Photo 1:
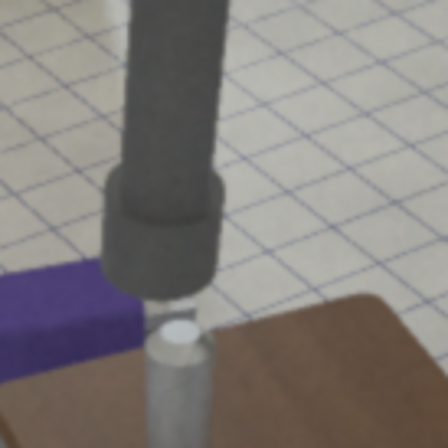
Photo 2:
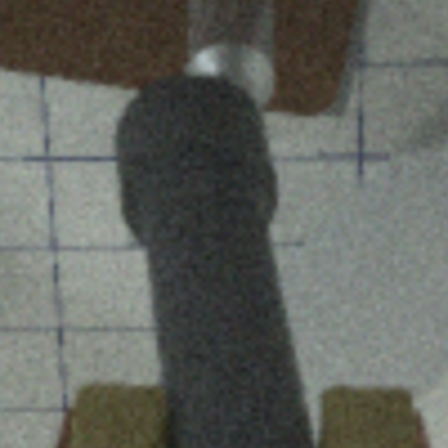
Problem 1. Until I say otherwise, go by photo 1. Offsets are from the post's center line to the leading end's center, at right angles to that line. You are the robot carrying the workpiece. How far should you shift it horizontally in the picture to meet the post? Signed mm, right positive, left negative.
+2.9 mm

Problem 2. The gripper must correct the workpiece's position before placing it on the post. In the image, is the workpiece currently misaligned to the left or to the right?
To the left

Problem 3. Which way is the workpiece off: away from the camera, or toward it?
away

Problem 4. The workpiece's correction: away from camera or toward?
Toward the camera.

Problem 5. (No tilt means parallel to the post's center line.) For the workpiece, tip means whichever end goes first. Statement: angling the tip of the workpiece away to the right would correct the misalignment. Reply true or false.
true

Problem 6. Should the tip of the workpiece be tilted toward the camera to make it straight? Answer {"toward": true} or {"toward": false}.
{"toward": true}
